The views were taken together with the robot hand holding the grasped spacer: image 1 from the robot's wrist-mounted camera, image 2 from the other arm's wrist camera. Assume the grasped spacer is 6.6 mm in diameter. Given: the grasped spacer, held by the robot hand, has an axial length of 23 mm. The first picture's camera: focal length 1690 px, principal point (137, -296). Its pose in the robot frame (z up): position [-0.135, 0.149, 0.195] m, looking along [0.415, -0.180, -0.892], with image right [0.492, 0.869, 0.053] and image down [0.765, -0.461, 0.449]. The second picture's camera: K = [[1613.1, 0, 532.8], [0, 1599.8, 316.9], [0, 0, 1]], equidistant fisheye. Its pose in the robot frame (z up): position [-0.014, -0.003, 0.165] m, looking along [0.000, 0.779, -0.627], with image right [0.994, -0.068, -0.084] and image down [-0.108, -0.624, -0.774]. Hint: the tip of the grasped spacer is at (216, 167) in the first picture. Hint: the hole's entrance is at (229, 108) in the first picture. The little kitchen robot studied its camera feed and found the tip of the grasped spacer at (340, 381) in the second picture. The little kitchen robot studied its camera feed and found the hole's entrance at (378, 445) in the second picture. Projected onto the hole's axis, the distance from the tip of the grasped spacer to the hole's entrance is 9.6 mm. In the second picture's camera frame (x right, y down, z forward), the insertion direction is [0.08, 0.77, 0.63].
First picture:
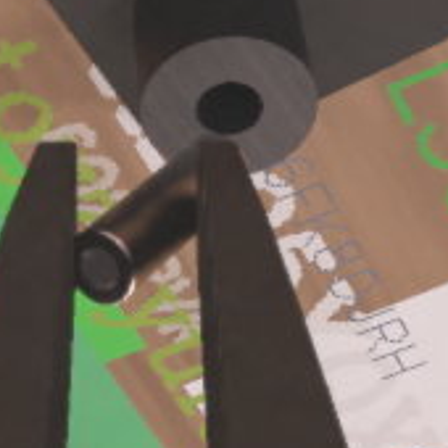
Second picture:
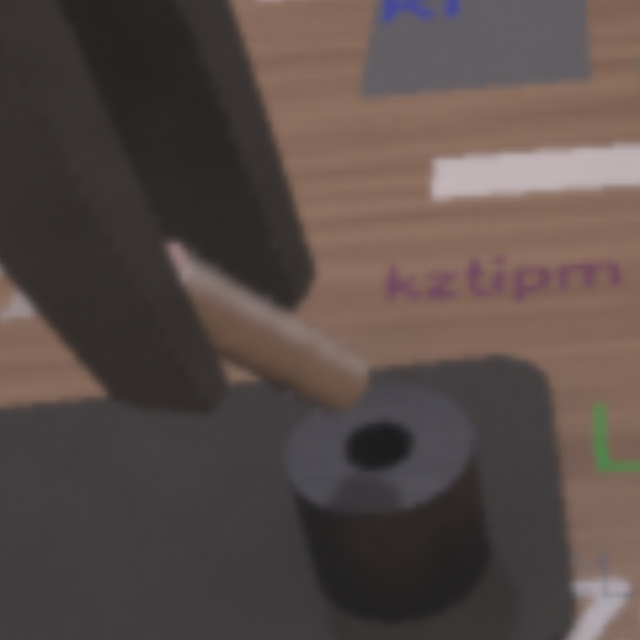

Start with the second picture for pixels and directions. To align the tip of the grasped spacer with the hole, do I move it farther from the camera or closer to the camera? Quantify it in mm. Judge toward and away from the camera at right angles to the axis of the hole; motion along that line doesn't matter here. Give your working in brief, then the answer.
The second picture: leading end at (340, 381), hole at (378, 445)
The first picture: leading end at (216, 167), hole at (229, 108)
Let g be the gap along the axis, d the offset away from the second picture's camera, and s the offset to the right in the second picture
s ≈ -2.2 mm
In the second picture it looks 6.3 mm out along the axis: 0.74 g + 0.68 d + 0.01 s = 6.3
In the first picture it looks 5.2 mm out along the axis: 0.65 g - 0.38 d + 0.66 s = 5.2
Solving: g = 9.6 mm, d = -1.1 mm
Answer: 1.1 mm farther

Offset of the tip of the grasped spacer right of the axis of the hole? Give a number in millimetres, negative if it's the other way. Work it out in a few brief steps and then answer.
Leading end at (340, 381), hole at (378, 445)
Gap along the axis ≈ 9.6 mm
Pushed straight in, it lands at (357, 458)
Its miss has a component of 23.6 px left
Scale that way ≈ 10.64 px/mm
Offset = 23.6 / 10.64 = 2.2 mm
Answer: -2.2

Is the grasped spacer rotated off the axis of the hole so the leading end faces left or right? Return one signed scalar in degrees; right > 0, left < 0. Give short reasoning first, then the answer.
Leading end at (340, 381)
10 mm back along its center line: (267, 339)
If it were straight, that would be at (322, 295)
The difference has a component of 62.8 px left
At about 11.65 px/mm, that's 62.8 / 11.65 = 5.4 mm
Its rear end leans asin(5.4 / 10) = 33° that way, so its leading end points right
Answer: +33

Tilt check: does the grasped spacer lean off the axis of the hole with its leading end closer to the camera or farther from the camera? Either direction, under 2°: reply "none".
farther
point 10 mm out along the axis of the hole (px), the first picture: (240, 178)
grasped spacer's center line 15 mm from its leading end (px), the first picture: (144, 229)
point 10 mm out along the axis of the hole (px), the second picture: (362, 366)
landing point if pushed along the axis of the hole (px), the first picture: (207, 101)

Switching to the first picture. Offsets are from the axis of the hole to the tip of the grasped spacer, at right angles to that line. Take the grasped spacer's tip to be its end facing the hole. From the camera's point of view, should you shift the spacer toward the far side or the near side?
The far side

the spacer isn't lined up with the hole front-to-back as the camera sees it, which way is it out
forward, toward the camera
